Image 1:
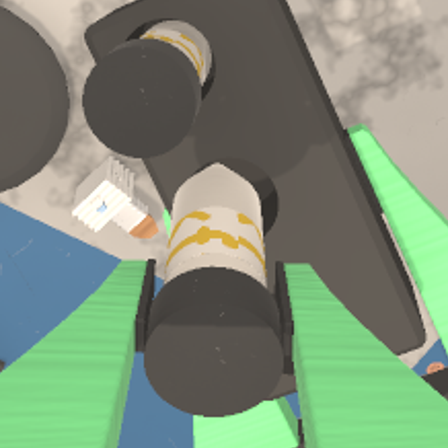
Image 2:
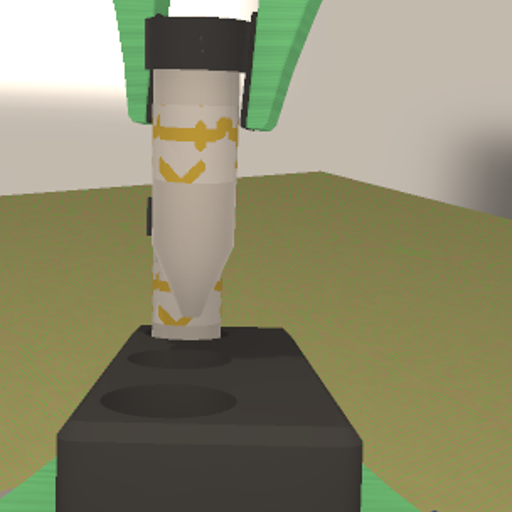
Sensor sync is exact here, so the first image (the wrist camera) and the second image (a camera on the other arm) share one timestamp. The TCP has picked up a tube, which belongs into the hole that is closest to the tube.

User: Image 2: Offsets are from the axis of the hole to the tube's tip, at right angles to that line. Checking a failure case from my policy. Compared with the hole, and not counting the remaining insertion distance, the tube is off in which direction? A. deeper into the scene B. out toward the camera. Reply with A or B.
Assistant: A

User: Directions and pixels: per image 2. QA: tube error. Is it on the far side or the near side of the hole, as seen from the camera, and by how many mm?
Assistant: Far side, 9.6 mm

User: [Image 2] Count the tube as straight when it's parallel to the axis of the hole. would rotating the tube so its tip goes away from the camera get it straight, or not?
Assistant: no

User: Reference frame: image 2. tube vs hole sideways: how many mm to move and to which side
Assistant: 2.2 mm, left

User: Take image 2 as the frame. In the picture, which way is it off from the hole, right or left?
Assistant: right

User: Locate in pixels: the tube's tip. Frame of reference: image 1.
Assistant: (217, 172)

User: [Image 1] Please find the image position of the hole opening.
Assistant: (231, 203)

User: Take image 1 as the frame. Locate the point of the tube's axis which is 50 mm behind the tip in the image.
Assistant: (214, 319)

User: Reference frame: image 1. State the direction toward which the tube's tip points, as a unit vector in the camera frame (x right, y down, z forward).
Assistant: [0.01, -0.36, 0.93]

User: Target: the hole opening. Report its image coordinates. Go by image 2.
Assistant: (179, 358)

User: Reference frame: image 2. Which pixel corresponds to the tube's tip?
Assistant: (191, 314)

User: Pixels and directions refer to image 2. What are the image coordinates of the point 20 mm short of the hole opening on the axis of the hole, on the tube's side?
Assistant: (181, 260)

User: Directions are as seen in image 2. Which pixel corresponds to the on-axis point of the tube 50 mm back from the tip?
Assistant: (196, 75)

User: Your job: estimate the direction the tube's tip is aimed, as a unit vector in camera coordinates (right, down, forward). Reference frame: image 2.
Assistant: [-0.03, 0.97, 0.25]

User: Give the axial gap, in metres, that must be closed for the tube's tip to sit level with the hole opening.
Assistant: 0.0078 m

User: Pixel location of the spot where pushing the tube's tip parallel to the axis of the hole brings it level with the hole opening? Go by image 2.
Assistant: (190, 350)

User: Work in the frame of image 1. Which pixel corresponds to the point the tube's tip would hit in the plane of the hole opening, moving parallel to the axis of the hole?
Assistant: (220, 161)

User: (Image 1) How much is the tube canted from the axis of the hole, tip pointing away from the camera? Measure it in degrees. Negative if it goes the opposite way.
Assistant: -8

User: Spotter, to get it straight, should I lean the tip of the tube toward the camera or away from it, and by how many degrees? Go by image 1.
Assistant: Away from the camera, 8°
